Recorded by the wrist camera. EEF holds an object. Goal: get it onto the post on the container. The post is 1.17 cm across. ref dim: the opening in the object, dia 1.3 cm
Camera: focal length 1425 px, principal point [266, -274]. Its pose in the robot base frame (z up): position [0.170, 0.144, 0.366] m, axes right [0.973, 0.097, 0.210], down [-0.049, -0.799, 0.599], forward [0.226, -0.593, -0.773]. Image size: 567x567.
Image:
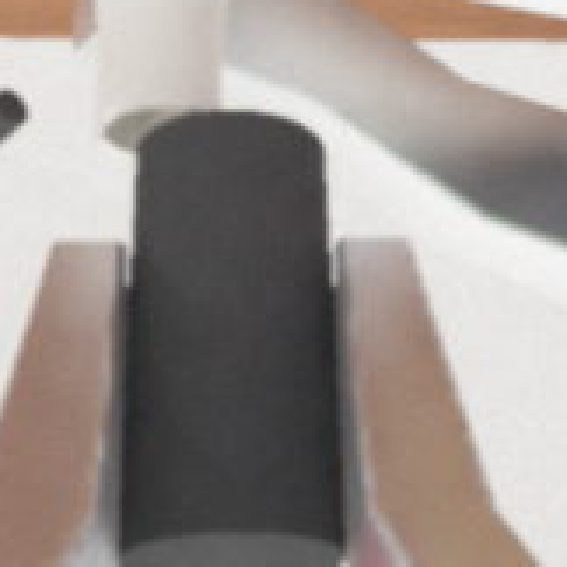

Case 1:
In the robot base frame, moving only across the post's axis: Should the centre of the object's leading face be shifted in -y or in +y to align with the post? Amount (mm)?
4.8 mm -y
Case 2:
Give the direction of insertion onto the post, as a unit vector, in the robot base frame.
[0.17, 0.20, -0.96]
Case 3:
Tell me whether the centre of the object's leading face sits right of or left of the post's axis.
right
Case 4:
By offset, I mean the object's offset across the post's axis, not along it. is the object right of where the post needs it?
yes
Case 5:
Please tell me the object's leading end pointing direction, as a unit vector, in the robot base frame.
[0.17, 0.20, -0.96]
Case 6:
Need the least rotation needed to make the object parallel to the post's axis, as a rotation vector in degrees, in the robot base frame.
[0, 0, 0]
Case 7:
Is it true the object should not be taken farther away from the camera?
No
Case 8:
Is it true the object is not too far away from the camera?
Yes
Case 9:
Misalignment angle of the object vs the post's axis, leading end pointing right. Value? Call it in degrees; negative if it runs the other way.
0
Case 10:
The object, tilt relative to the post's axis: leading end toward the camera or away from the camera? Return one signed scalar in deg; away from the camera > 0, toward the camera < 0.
0
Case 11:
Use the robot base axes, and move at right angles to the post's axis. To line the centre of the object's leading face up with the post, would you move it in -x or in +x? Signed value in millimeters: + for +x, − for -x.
-6.0
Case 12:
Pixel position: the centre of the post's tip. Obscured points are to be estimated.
[157, 133]
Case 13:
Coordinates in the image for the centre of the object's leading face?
[230, 150]
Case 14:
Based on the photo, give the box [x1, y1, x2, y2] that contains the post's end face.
[92, 103, 221, 161]
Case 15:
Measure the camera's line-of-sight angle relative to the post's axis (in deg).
64
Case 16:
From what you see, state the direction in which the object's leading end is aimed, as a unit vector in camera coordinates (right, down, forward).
[-0.02, -0.75, 0.66]
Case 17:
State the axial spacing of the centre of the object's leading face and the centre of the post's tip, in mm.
3.7
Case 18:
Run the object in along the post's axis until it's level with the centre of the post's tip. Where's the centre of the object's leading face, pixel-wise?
[230, 110]
